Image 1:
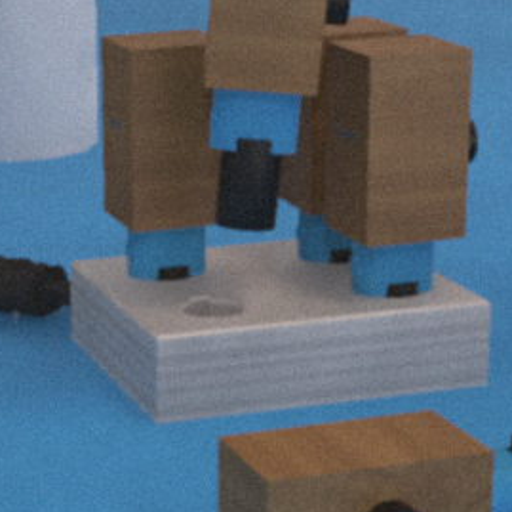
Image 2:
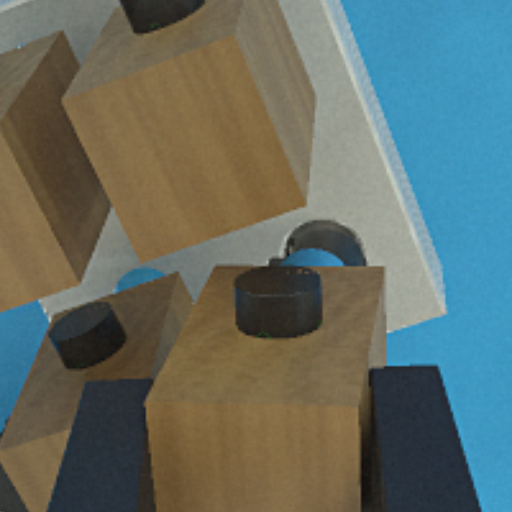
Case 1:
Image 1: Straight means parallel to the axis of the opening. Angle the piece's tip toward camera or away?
away

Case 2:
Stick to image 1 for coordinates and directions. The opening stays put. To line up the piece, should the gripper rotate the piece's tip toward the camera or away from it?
Rotate the tip 5° away from the camera.

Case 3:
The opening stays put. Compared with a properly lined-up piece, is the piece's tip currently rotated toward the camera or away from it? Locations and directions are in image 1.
The tip is rotated 5° toward the camera.

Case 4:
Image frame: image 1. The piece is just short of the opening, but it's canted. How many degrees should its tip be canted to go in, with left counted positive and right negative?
-5°

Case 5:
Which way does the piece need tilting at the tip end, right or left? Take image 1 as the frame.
Right

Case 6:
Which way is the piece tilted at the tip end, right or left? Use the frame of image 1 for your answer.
Left

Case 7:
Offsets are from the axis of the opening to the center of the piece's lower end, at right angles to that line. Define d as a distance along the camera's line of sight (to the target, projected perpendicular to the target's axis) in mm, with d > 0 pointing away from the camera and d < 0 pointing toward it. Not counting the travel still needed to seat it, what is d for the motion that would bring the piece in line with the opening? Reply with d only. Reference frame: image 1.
1

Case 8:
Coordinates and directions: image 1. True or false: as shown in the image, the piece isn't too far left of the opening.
True

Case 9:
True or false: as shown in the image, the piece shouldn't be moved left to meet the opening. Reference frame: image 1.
False

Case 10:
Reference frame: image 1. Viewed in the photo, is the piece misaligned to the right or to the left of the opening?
Right
